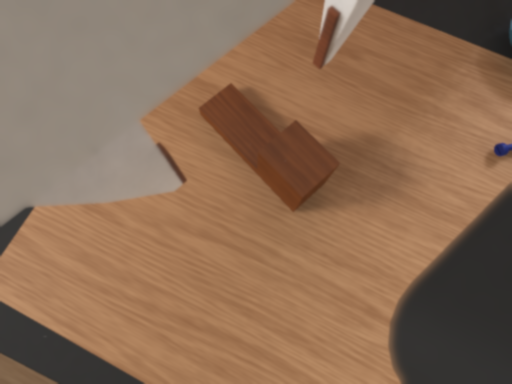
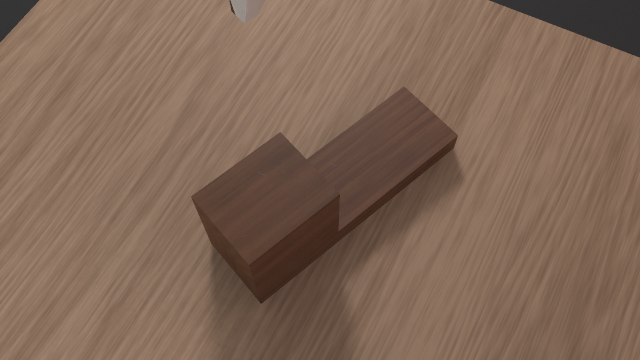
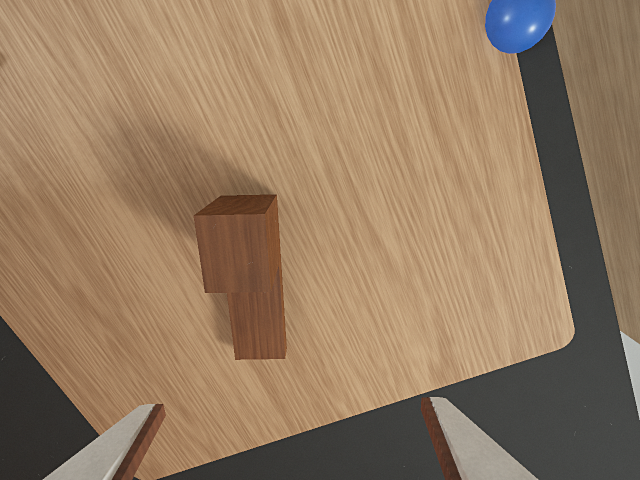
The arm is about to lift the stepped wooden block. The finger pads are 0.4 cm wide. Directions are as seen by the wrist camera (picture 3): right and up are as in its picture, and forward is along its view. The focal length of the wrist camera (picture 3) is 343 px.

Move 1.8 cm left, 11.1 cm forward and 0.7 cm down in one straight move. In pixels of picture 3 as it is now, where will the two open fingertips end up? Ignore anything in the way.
(219, 327) and (335, 324)

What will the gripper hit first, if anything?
Nothing

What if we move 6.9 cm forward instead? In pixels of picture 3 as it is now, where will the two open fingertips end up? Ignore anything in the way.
(231, 337) and (377, 333)

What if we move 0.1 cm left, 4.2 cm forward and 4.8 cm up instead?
(212, 233) and (387, 227)

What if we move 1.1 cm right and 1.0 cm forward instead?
(217, 392) and (449, 386)

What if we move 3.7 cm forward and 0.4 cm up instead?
(209, 350) and (391, 345)

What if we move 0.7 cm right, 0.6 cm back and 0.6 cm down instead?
(182, 442) and (453, 436)

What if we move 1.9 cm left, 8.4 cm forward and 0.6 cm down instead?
(202, 340) and (336, 337)

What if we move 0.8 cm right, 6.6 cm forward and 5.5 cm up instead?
(247, 220) and (397, 215)
